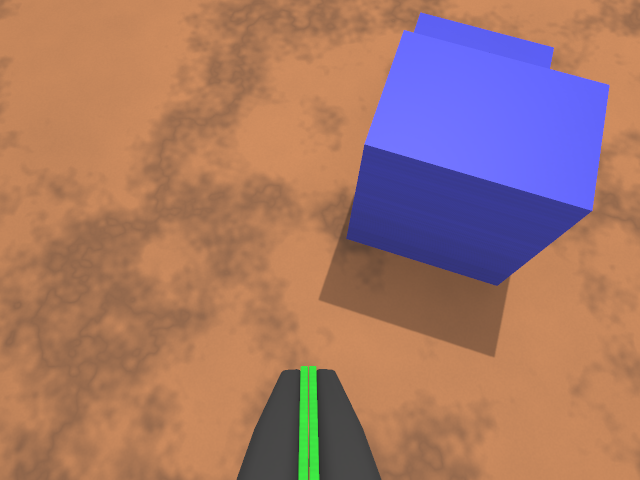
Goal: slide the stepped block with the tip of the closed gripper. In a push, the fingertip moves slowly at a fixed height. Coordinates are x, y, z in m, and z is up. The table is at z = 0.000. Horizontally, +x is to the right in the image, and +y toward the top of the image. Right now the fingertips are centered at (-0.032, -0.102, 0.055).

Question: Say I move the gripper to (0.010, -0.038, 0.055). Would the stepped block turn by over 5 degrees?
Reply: No.

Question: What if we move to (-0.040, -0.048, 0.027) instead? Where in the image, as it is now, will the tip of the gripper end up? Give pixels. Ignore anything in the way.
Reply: (282, 221)

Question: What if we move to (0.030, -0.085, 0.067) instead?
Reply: (578, 303)

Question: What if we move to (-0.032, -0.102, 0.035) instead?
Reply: (308, 391)

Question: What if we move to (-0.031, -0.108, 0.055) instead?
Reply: (308, 414)

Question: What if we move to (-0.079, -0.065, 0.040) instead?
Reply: (146, 258)

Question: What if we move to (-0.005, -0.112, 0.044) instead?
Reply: (415, 431)
